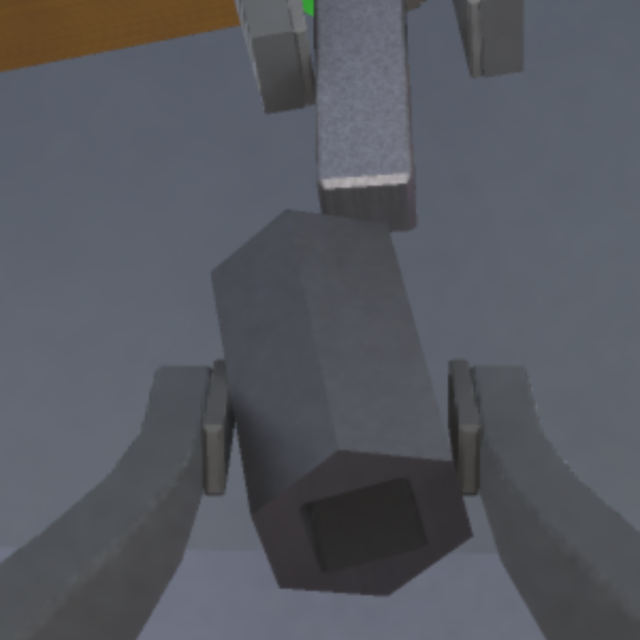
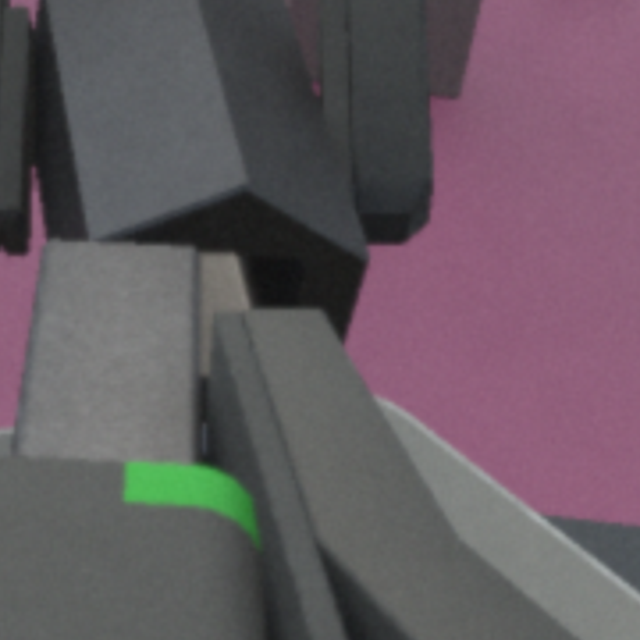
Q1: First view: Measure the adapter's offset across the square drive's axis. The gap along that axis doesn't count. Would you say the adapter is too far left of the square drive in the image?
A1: Yes
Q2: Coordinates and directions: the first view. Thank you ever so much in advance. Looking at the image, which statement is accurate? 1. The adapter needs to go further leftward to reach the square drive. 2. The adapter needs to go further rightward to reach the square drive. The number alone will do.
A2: 2
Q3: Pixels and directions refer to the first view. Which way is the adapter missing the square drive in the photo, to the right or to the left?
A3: It's missing it to the left.
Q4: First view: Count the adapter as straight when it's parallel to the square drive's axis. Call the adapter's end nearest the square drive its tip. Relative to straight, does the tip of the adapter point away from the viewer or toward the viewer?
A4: away
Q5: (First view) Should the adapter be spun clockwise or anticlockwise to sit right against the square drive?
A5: clockwise
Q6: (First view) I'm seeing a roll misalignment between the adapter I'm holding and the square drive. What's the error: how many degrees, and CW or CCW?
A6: 6° CCW
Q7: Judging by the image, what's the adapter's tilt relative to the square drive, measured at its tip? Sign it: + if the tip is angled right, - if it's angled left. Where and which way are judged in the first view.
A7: -8°
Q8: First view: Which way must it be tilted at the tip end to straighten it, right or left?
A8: right
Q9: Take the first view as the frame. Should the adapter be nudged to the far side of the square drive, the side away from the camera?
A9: No
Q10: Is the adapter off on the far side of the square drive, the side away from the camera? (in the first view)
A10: Yes
